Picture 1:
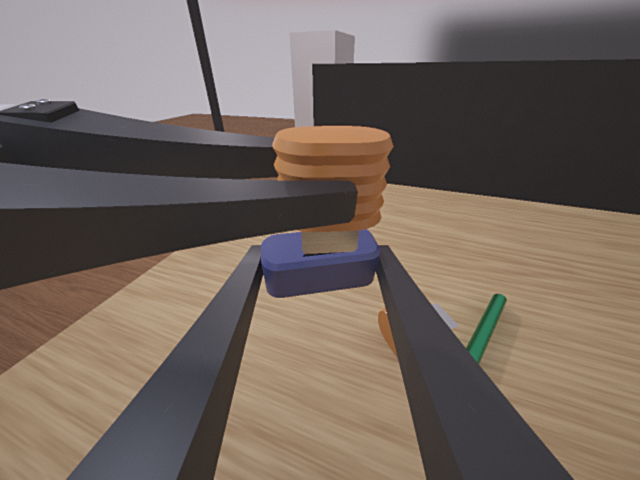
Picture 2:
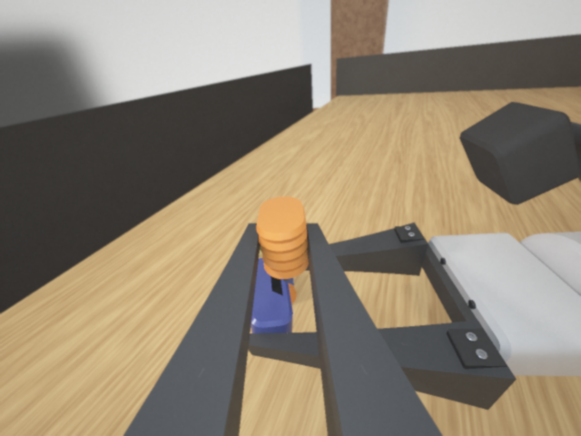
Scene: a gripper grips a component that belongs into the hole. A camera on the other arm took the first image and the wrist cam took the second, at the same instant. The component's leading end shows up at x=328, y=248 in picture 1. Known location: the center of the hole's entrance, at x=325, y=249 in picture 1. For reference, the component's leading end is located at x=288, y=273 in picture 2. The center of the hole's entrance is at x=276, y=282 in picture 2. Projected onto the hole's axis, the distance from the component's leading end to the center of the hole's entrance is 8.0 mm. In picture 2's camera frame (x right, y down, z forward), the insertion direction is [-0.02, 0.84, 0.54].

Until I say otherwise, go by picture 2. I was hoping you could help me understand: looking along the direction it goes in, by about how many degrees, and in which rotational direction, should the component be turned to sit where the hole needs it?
6° counterclockwise

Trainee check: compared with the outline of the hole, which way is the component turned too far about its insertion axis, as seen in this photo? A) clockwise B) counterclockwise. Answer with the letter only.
A

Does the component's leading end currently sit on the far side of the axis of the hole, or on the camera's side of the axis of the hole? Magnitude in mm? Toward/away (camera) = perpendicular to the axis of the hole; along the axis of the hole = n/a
Far side, 0.1 mm

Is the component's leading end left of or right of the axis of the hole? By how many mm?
Right, 8.4 mm

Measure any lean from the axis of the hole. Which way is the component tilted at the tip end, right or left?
Right

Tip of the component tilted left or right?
Right

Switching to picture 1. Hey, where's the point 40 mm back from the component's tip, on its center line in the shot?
x=332, y=156

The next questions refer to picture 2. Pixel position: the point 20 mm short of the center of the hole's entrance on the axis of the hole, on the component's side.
x=275, y=260

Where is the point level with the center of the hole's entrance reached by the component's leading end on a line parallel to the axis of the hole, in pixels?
x=288, y=281

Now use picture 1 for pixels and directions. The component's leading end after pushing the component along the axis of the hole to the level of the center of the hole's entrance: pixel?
x=328, y=261

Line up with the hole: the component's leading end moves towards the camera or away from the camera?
Away

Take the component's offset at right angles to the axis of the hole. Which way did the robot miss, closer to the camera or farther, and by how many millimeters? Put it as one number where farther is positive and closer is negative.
-8.3 mm

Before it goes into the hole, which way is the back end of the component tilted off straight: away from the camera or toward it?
The back end is tilted 6° away from the camera.

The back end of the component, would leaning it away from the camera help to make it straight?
No
